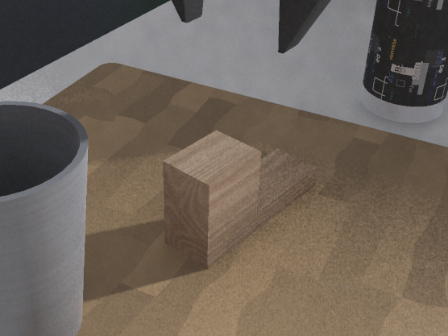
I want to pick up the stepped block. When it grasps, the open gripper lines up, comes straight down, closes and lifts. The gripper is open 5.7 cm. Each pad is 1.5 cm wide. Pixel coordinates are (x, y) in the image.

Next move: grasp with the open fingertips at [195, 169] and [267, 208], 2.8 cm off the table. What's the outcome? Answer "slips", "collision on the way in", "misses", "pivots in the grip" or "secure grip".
secure grip
